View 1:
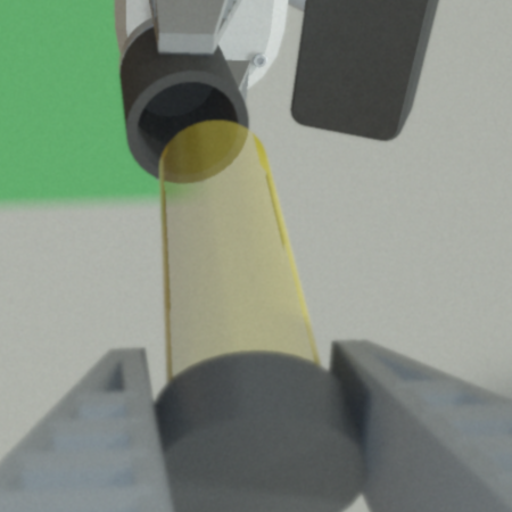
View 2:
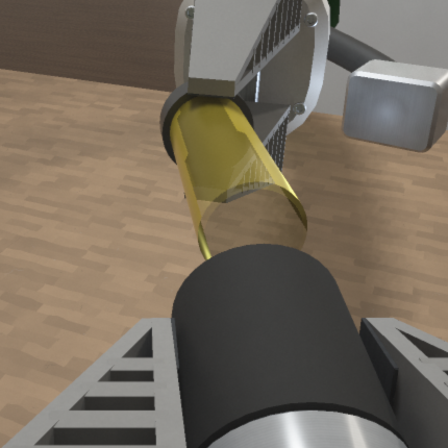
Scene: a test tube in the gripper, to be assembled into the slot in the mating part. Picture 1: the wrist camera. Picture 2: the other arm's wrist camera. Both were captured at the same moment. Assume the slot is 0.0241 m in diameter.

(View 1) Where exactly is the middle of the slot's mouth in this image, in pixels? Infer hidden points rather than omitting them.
[187, 130]
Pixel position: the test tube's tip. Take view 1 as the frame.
[212, 166]
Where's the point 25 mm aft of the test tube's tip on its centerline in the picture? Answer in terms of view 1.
[223, 239]
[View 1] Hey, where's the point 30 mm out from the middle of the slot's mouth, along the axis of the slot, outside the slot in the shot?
[205, 195]
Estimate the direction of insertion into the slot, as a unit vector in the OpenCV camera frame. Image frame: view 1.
[-0.02, -0.60, 0.80]
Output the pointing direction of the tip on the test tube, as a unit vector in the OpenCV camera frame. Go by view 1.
[0.04, -0.64, 0.77]
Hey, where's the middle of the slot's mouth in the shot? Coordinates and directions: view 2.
[256, 315]
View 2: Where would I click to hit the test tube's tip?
[253, 235]
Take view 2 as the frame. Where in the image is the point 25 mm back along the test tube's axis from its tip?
[232, 186]
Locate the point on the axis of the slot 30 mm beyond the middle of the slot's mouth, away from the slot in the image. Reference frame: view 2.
[234, 226]
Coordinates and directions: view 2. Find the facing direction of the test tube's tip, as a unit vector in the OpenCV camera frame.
[0.05, 0.45, -0.89]
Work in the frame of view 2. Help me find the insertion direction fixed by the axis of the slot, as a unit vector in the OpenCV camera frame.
[0.00, 0.51, -0.86]
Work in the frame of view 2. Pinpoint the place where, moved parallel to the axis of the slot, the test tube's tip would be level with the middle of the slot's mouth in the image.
[273, 304]
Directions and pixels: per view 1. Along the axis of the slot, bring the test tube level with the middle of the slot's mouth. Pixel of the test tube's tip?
[198, 119]
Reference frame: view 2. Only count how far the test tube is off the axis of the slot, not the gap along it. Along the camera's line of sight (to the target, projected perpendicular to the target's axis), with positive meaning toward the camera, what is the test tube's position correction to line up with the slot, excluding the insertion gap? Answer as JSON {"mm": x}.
{"mm": -1.5}
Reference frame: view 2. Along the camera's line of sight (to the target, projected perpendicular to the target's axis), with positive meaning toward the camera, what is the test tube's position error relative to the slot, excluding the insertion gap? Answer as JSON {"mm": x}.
{"mm": 1.5}
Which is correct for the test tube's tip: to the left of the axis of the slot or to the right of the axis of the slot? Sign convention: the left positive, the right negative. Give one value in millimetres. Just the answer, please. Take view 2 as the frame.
-3.3
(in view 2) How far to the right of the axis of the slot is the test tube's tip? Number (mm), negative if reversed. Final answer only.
3.3
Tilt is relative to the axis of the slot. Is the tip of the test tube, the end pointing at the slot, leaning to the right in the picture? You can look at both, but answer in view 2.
Yes
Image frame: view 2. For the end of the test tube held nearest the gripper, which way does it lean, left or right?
left
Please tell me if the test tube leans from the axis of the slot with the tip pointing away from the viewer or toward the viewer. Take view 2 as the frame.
Toward
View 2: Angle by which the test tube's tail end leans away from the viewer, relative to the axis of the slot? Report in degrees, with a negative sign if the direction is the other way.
3
